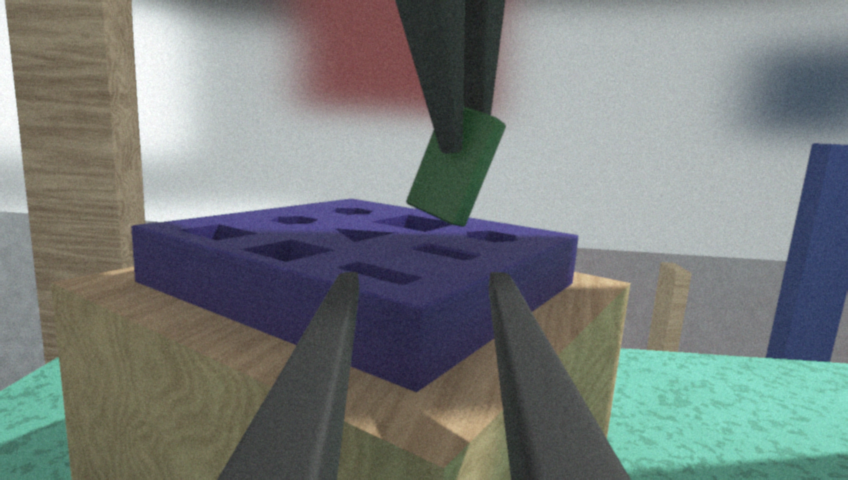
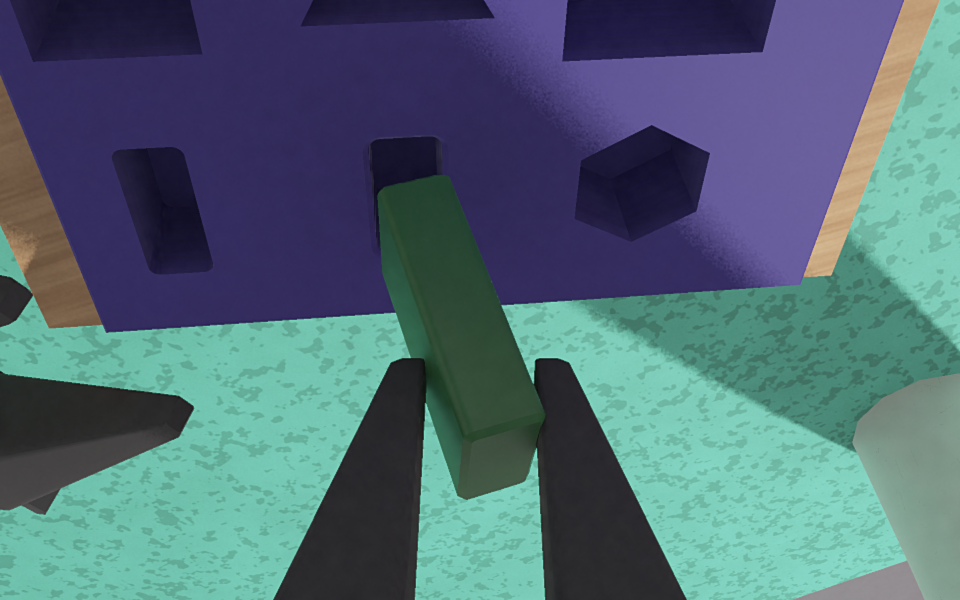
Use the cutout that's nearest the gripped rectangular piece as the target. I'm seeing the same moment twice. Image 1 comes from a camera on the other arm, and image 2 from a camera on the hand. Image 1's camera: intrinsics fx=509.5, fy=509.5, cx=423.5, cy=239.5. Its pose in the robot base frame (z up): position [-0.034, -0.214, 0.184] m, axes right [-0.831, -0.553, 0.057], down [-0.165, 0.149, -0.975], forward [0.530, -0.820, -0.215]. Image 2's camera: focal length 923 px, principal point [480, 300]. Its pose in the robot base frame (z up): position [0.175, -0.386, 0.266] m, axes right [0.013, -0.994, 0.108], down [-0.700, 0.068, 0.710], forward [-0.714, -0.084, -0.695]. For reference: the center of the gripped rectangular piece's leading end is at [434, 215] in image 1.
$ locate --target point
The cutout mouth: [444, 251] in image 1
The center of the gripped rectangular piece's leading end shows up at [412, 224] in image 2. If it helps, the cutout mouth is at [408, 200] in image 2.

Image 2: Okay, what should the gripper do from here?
Tilt the gripped rectangular piece's tail end 13° to the left and 14° nearer to the camera, pivoting on its tip. Move the gripped rectangular piece 0.0061 m further from the camera. Then slide it straight in.
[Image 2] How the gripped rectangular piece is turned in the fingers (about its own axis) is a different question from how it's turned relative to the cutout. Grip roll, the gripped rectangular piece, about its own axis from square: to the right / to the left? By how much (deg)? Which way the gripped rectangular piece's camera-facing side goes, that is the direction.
right, 3°
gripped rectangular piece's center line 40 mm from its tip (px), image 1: [471, 122]
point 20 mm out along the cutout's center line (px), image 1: [448, 202]
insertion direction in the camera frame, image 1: [-0.06, 0.97, 0.22]
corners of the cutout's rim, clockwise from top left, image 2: [367, 143], [442, 139], [444, 251], [377, 255]
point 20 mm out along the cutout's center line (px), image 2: [414, 276]
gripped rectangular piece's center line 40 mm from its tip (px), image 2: [491, 438]
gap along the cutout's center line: 0.0138 m
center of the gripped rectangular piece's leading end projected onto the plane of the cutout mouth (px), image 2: [408, 173]
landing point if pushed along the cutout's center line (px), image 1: [432, 248]
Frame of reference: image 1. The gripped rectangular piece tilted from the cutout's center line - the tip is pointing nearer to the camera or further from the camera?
nearer
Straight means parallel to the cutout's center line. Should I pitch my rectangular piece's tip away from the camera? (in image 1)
Yes.
